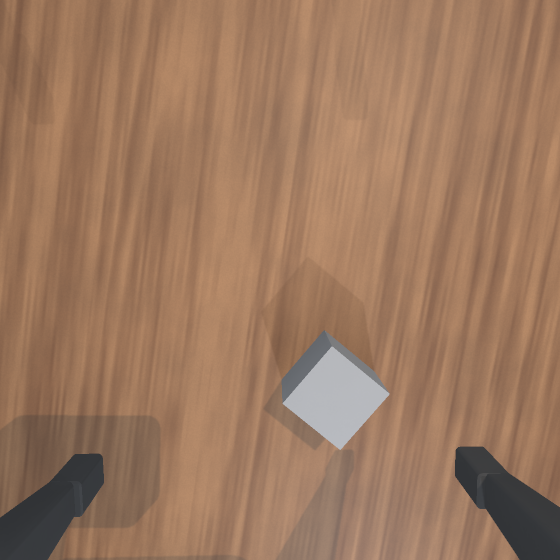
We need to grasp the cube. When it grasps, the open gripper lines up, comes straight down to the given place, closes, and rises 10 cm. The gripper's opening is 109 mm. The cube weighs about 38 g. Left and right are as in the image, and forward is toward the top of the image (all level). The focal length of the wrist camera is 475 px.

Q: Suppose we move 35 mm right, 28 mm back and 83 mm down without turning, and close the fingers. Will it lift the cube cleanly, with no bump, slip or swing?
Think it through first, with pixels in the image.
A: Open fingertips: [238, 437] and [459, 432]
Their height above the table: 20 mm
Way in: clear.
The fingers overlap it by 15 mm from their tips.
They meet a corner or a slope.
That's too steep for friction to hold.
Answer: No

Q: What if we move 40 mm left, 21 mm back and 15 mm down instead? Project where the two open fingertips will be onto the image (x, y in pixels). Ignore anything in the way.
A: [6, 505] and [322, 499]

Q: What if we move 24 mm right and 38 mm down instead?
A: [201, 419] and [479, 414]

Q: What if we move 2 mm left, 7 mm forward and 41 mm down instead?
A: [134, 400] and [410, 395]

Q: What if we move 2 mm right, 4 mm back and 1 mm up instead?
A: [110, 482] and [462, 475]

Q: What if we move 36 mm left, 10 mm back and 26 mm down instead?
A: [32, 459] and [330, 453]

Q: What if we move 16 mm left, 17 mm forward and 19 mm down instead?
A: [76, 394] and [390, 388]
